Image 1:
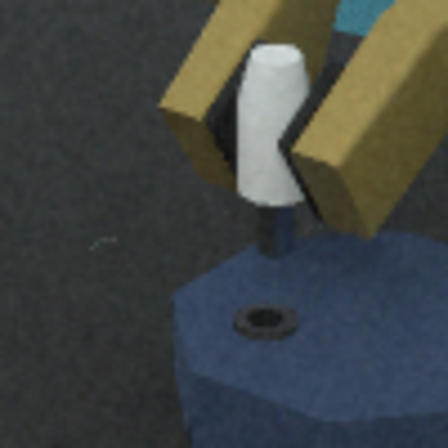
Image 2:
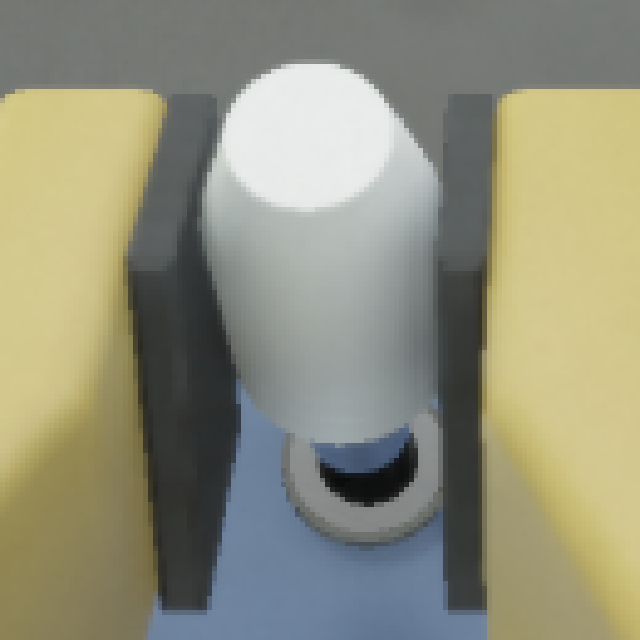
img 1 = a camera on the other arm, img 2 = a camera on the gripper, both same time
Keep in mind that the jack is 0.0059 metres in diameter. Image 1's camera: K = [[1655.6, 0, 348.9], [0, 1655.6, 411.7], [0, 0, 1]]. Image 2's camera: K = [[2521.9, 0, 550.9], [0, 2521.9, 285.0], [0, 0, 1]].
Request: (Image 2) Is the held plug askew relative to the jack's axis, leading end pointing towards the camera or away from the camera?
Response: towards
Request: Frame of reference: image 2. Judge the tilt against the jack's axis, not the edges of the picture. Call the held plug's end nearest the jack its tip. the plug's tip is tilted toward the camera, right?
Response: yes
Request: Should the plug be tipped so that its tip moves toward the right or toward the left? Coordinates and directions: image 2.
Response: Its tip should move toward the left.
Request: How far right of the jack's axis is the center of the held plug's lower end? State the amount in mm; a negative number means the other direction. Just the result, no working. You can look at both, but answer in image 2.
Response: -0.3
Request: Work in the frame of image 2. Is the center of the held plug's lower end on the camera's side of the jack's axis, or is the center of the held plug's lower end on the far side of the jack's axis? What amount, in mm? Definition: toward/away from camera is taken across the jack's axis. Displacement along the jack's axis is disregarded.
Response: 2.2 mm to the camera's side
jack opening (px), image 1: (265, 318)
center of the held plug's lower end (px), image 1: (275, 253)
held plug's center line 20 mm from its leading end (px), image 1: (275, 131)
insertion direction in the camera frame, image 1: [-0.03, 0.85, 0.53]
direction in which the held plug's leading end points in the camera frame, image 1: [-0.03, 0.82, 0.58]
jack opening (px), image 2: (368, 458)
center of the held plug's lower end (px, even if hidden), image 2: (359, 430)
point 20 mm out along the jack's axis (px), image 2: (356, 322)
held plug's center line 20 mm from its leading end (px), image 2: (330, 260)
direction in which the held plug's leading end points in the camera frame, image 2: [0.00, 0.45, 0.89]
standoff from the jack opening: 10.3 mm
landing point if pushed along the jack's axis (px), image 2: (365, 494)
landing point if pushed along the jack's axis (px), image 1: (275, 313)
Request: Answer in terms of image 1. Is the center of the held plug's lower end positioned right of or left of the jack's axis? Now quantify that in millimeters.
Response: 1.4 mm right
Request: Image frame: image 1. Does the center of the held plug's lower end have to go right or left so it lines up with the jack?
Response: left
